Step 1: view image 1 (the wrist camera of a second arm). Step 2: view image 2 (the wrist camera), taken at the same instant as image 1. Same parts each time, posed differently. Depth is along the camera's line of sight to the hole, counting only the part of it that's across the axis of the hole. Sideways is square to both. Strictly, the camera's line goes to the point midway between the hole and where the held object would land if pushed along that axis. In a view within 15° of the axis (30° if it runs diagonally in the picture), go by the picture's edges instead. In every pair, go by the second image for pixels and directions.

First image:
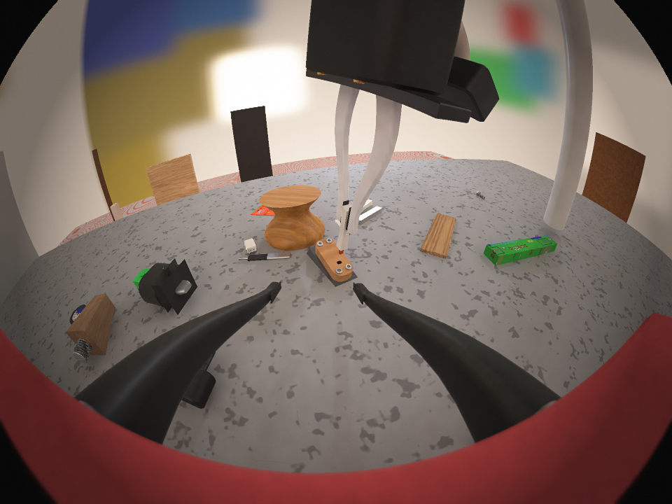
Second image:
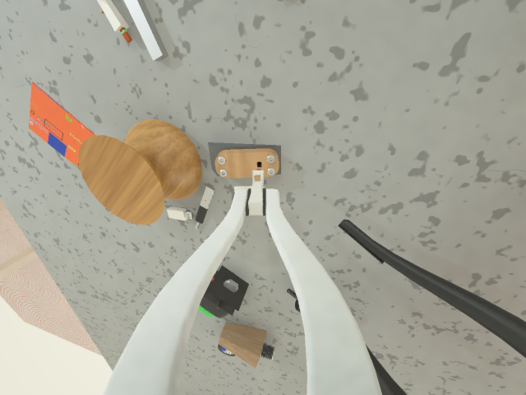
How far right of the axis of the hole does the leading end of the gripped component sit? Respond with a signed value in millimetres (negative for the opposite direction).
0.0

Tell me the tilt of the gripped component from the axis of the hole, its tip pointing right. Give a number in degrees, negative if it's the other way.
0

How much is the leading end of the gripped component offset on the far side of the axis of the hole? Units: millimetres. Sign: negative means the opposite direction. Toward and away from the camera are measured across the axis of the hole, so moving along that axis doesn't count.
0.0

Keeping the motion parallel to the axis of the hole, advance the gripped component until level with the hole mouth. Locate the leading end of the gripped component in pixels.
[259, 164]

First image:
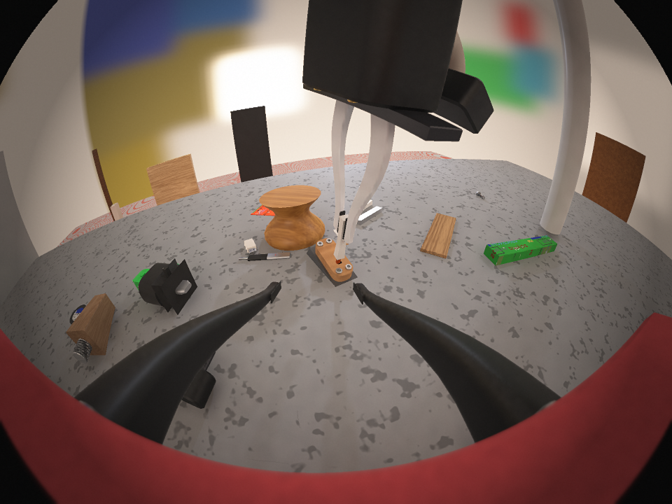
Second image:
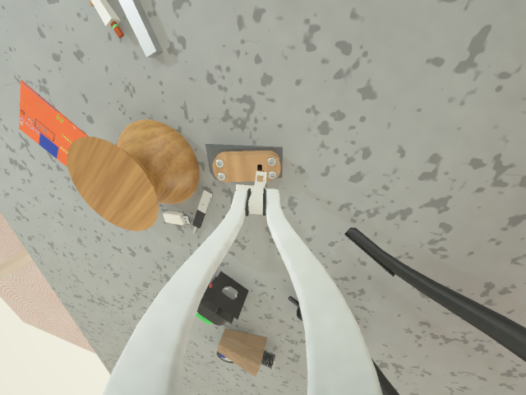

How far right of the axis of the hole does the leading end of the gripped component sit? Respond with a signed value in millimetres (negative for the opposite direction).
1.7

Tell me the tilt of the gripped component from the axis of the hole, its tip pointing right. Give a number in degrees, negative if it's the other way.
3

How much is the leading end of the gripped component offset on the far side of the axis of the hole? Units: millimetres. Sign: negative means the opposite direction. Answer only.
2.4

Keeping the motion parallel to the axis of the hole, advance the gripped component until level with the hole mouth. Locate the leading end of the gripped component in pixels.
[262, 171]

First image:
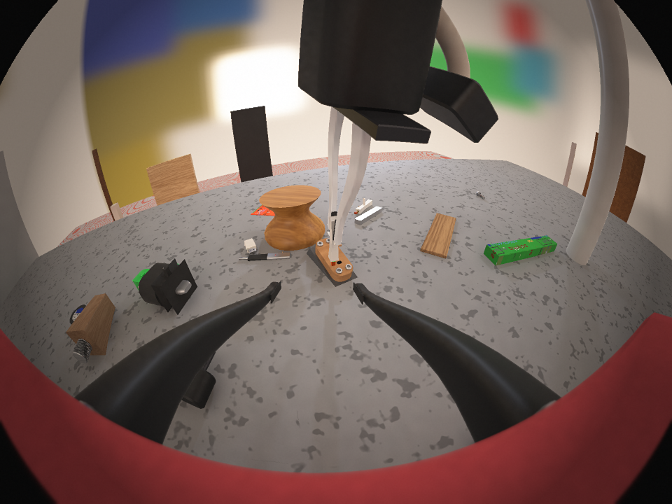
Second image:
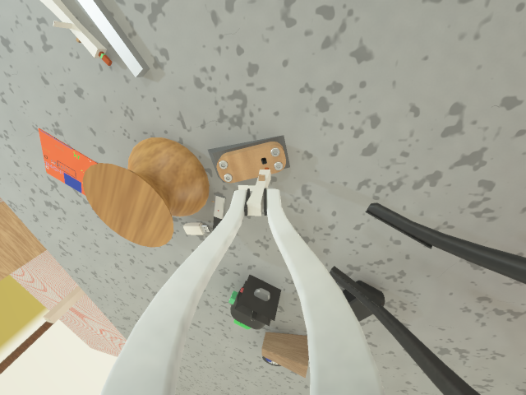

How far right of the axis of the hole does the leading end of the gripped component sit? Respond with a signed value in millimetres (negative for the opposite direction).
1.9

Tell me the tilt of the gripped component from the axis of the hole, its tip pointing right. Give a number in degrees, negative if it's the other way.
8

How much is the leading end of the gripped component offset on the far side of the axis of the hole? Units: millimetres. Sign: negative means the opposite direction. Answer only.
5.9

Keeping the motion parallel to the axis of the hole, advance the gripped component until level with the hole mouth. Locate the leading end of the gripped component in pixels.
[266, 169]

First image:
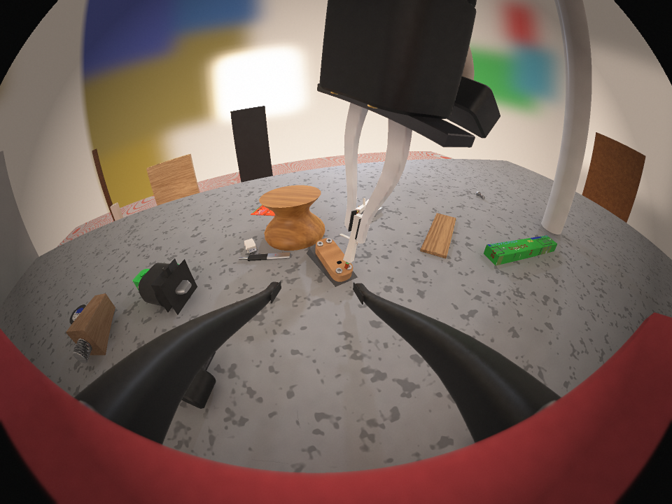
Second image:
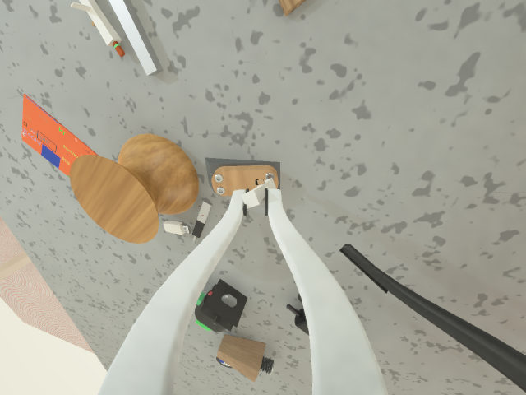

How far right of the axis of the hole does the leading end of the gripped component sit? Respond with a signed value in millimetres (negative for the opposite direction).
9.5

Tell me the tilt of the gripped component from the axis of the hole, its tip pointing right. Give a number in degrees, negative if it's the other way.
14

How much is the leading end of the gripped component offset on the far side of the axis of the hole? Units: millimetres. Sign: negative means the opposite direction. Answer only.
-1.3

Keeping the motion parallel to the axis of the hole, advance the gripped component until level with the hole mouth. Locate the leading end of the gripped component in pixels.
[271, 180]

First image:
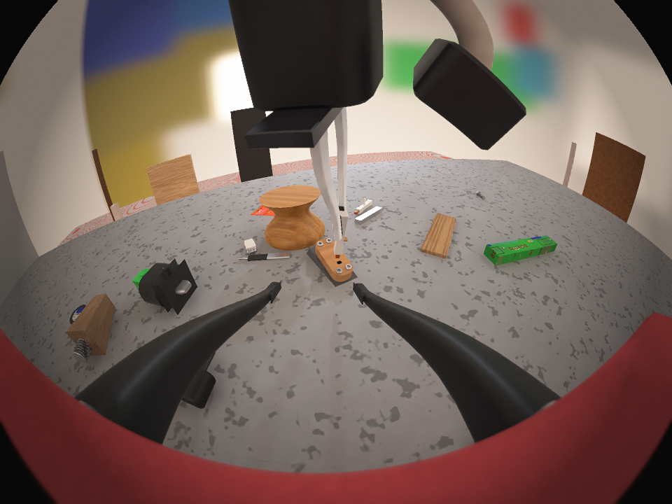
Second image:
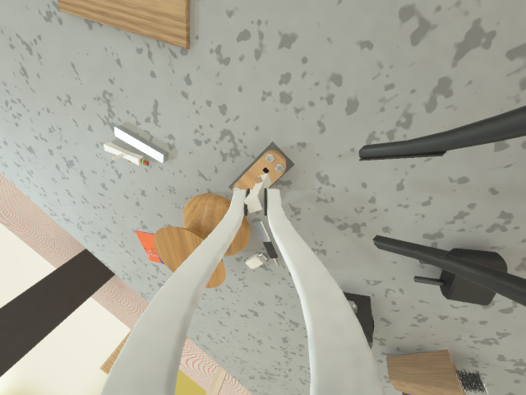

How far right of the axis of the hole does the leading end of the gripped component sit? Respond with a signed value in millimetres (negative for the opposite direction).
2.1

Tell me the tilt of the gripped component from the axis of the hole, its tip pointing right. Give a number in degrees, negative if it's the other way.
-1

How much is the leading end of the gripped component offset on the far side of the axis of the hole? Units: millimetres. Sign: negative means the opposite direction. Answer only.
1.2

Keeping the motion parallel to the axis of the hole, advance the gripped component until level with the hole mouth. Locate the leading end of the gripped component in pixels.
[267, 173]
